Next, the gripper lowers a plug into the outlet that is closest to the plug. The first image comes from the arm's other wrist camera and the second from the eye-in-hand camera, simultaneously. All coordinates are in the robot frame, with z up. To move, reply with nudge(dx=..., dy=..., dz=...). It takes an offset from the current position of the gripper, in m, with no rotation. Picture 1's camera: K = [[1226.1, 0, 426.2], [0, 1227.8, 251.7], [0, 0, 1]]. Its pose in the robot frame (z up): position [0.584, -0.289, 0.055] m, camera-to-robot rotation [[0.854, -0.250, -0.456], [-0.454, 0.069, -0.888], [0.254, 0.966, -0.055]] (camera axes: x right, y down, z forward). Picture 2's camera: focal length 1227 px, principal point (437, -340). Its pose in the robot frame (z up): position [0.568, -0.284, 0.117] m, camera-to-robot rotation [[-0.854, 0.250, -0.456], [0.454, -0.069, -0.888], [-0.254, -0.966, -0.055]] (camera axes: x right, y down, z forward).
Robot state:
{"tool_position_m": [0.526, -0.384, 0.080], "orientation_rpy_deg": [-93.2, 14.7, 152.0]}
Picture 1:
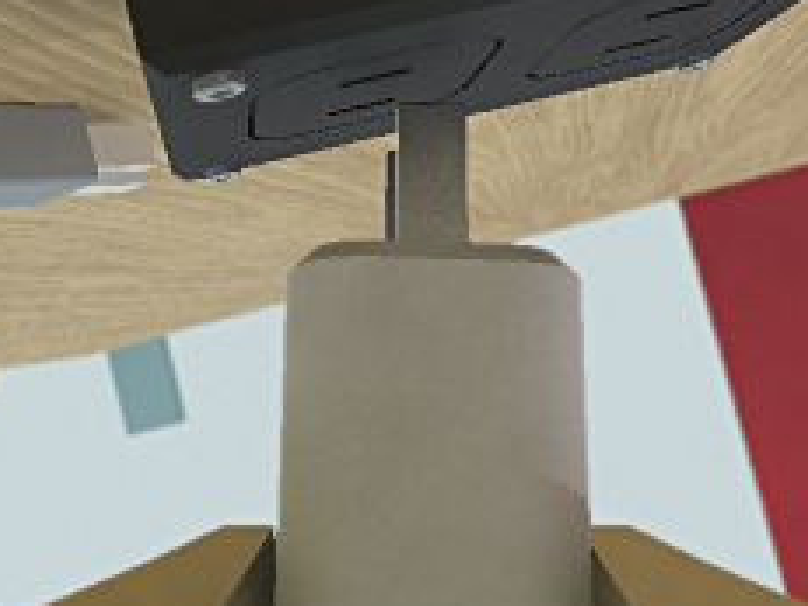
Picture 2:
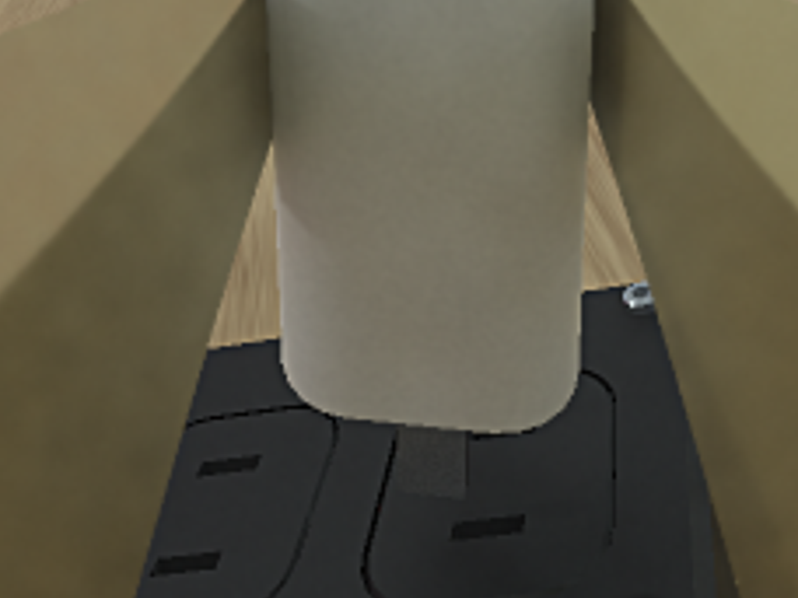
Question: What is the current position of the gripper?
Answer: [0.526, -0.384, 0.080]
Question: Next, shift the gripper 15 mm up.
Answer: nudge(dx=0.000, dy=0.000, dz=0.015)
